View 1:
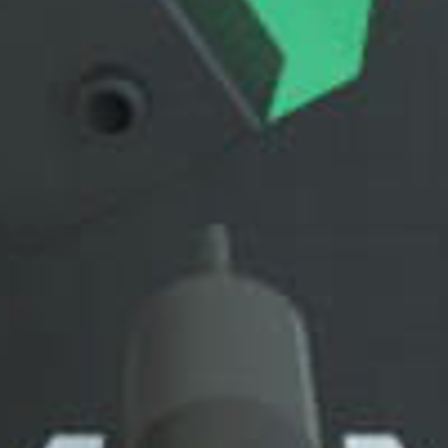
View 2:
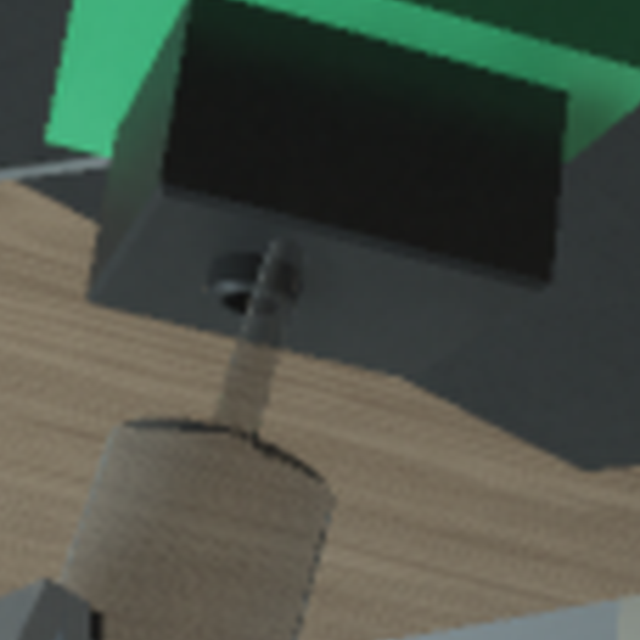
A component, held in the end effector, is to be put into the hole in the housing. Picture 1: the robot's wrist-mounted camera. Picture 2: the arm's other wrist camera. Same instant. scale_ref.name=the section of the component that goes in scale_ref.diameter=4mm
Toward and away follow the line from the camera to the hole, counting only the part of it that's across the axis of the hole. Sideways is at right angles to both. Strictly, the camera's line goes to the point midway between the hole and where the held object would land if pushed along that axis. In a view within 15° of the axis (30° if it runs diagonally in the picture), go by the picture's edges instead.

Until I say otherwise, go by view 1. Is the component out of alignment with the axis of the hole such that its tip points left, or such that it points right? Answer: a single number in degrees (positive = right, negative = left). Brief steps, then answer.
Tip at [213, 235]
30 mm back along its center line: [219, 393]
If it were straight, that would be at [163, 393]
The difference has a component of 51.3 px right
At about 9.72 px/mm, that's 51.3 / 9.72 = 5.3 mm
Its tail end leans asin(5.3 / 30) = 10° that way, so its tip points left
Final answer: -10
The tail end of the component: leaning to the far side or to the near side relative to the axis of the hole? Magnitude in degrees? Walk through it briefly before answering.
Tip at [213, 235]
30 mm back along its center line: [219, 393]
If it were straight, that would be at [163, 393]
The difference has a component of 16.8 px to the near side
At about 7.38 px/mm, that's 16.8 / 7.38 = 2.3 mm
Its tail end leans asin(2.3 / 30) = 4° that way, so its tip points to the far side
Final answer: 4° to the near side
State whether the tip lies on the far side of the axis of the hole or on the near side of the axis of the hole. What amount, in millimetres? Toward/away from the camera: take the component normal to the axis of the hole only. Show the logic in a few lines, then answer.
View 1: tip at [213, 235], hole at [108, 113]
View 2: tip at [288, 249], hole at [250, 304]
Let g be the gap along the axis, d the offset away from view 1's camera, and s the offset to the right in view 1
s ≈ 17.1 mm
In view 1 it looks 7.3 mm out along the axis: 0.52 g + 0.85 d - 0.09 s = 7.3
In view 2 it looks -5.2 mm out along the axis: 0.93 g - 0.13 d - 0.34 s = -5.2
Solving: g = 1.9 mm, d = 9.2 mm
Final answer: 9.2 mm to the far side
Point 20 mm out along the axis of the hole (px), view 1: [63, 201]
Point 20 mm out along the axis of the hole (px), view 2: [221, 499]
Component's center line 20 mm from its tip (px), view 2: [226, 451]
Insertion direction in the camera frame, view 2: [0.16, -0.94, 0.31]
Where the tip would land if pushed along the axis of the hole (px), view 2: [291, 229]
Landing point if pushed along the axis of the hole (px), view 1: [216, 226]
